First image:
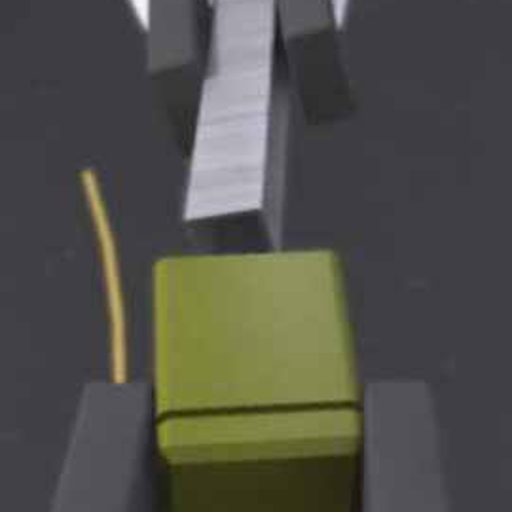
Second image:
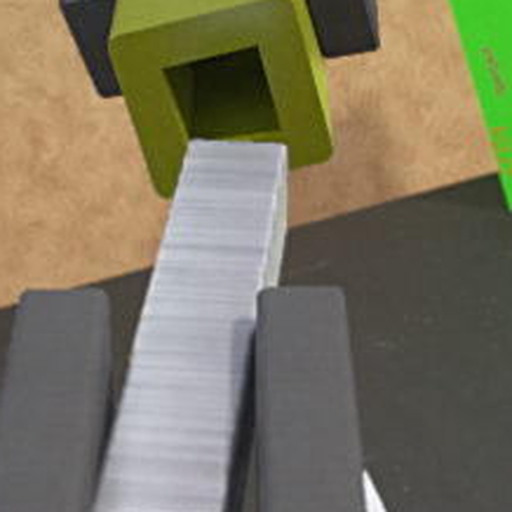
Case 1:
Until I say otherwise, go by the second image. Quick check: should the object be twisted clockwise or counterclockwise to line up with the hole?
counterclockwise
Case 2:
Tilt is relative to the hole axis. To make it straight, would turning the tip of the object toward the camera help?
No
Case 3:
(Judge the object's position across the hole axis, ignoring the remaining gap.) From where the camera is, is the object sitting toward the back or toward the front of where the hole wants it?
back
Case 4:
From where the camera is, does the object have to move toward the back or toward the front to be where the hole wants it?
front
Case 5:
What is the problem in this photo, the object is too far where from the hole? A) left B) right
B
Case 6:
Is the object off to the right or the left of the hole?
It's off to the right.
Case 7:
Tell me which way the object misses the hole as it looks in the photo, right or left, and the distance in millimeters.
Right, 1.7 millimeters
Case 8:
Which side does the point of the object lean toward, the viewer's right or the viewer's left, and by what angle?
The viewer's right, 6°
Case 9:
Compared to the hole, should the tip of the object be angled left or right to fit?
Left.
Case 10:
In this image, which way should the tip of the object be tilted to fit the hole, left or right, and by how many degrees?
Left, 6 degrees
